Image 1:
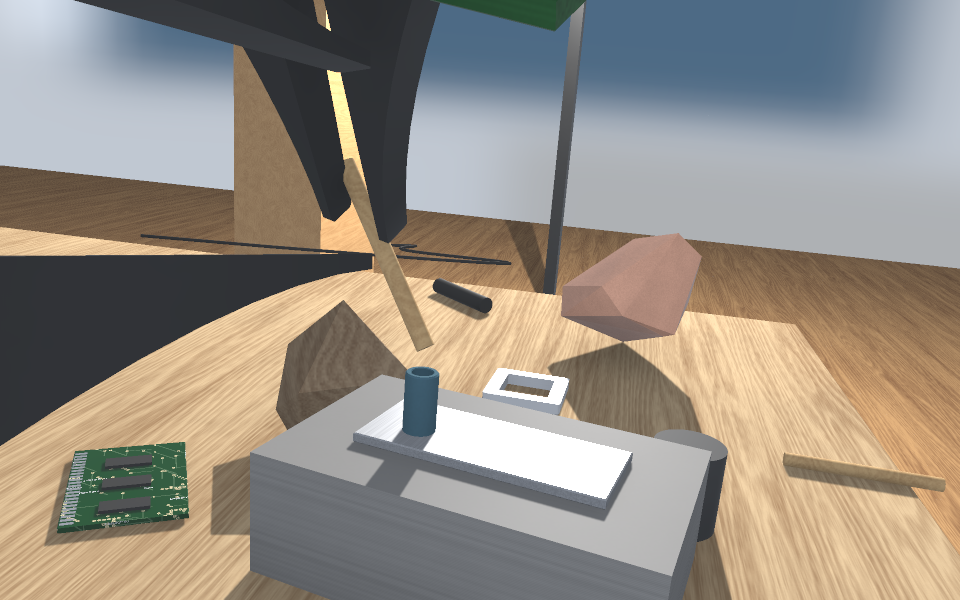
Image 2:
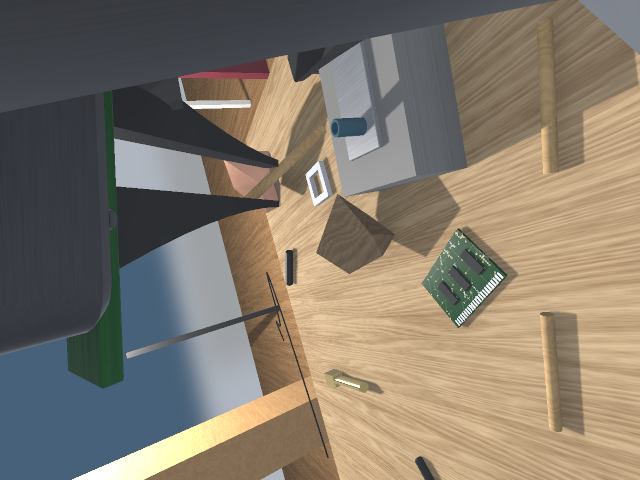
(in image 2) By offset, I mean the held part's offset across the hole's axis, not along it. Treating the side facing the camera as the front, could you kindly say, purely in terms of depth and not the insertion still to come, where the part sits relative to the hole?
Behind it
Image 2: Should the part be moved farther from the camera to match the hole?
No
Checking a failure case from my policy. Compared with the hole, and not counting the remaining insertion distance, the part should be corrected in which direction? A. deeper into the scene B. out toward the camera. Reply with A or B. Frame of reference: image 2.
B
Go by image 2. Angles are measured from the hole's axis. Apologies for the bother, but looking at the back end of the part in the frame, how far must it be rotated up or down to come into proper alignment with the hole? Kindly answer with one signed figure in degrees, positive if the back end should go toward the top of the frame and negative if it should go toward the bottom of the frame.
+34°
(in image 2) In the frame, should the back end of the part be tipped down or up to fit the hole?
up
